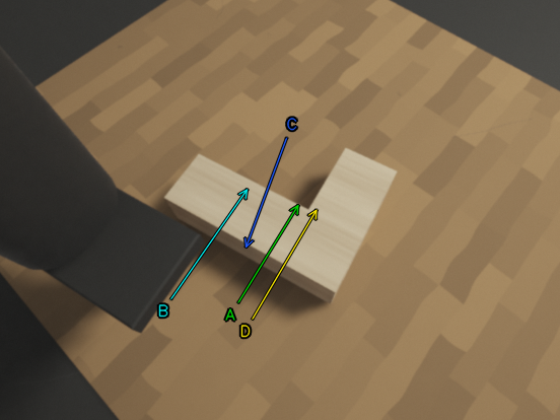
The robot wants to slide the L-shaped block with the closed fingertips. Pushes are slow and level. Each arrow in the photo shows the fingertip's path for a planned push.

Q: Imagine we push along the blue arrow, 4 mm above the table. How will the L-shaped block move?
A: It slides, and turns counterclockwise by about 25° (seen from above).
